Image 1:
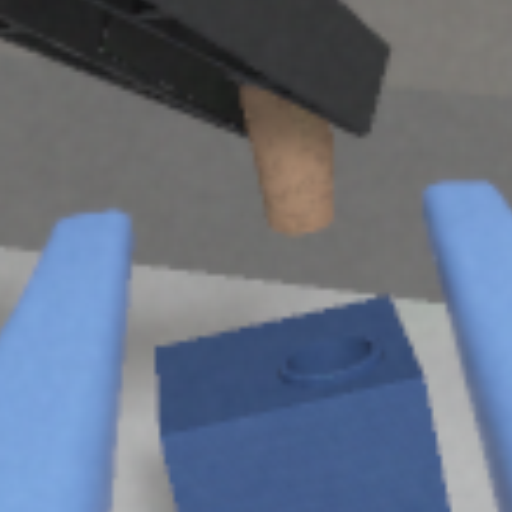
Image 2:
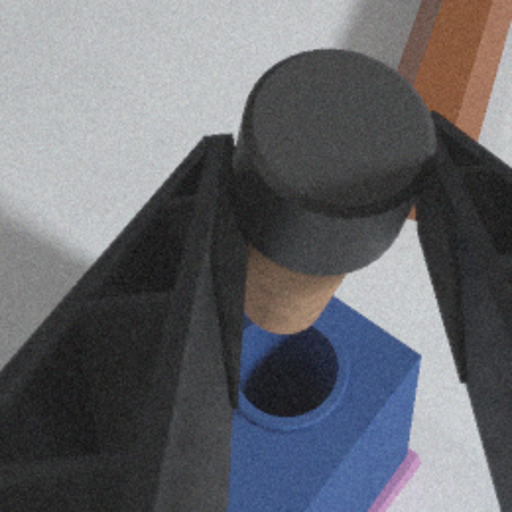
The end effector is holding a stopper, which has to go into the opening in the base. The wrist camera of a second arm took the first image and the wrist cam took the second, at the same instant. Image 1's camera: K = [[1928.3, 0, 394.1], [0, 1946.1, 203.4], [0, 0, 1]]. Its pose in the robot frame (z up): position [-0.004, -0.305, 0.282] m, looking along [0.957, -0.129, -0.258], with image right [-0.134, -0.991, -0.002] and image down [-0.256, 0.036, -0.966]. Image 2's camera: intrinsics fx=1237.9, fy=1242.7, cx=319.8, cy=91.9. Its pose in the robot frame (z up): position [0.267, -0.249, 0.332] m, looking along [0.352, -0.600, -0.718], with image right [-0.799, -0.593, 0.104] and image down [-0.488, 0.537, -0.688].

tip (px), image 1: (301,219)
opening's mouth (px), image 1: (329,354)
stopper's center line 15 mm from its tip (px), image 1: (291,138)
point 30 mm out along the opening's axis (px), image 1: (295,192)
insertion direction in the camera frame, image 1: [0.18, 0.94, 0.28]
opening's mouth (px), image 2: (287,367)
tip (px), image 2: (282,293)
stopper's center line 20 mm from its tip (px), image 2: (305,227)
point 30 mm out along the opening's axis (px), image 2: (280,277)
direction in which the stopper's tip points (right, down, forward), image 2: [-0.17, 0.53, 0.83]
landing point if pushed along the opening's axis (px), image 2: (287,368)
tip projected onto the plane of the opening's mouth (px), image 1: (329,355)
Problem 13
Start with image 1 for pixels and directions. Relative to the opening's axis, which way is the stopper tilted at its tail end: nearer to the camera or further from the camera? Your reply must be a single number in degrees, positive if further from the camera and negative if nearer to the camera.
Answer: -9.4
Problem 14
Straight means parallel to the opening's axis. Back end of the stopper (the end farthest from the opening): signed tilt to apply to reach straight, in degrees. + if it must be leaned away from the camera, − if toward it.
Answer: 9.4°
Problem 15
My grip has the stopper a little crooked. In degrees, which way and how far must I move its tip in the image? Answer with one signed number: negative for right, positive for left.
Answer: -4.5°
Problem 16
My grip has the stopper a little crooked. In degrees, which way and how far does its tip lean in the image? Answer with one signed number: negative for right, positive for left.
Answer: 4.5°
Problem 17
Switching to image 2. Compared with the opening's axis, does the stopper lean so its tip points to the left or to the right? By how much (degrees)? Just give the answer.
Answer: 9.9° left
